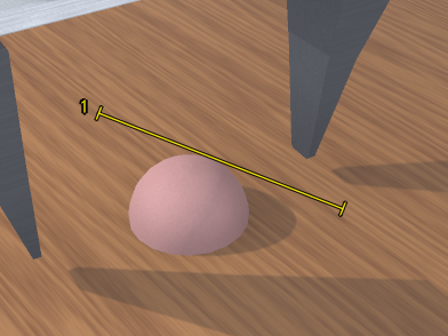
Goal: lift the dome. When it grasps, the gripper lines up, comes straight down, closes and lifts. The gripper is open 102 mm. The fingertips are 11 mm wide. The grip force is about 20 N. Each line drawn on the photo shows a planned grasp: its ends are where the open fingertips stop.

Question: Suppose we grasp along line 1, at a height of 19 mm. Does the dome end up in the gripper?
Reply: No
